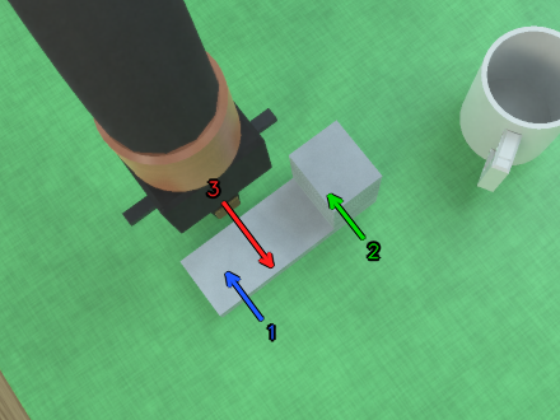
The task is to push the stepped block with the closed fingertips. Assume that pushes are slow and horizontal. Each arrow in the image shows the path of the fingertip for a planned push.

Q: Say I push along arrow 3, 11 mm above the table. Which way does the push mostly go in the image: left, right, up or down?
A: down

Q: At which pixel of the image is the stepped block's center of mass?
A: (307, 203)

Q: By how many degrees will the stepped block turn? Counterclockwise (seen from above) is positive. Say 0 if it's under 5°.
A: 39
